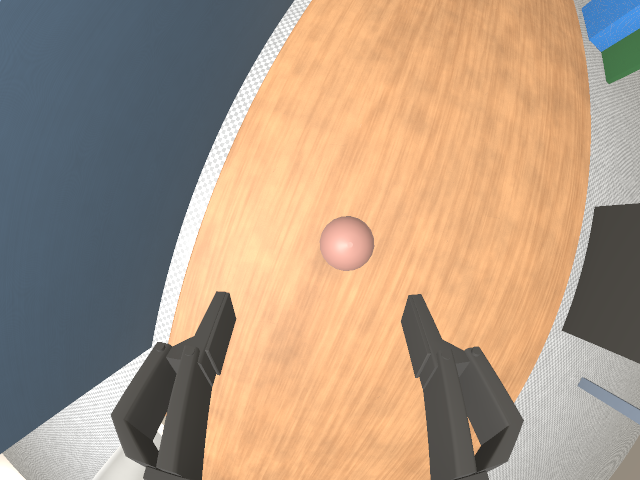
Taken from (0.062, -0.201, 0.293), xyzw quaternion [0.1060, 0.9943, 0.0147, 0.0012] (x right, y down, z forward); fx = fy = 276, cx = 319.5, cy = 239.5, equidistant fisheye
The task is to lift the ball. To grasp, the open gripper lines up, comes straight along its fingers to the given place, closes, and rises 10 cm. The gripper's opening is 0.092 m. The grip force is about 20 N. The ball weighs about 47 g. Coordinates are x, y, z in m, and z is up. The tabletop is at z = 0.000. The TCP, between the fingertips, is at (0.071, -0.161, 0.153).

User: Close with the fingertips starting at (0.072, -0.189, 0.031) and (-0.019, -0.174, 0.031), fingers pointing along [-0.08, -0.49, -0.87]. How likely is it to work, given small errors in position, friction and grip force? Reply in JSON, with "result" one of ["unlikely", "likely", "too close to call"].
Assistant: {"result": "likely"}
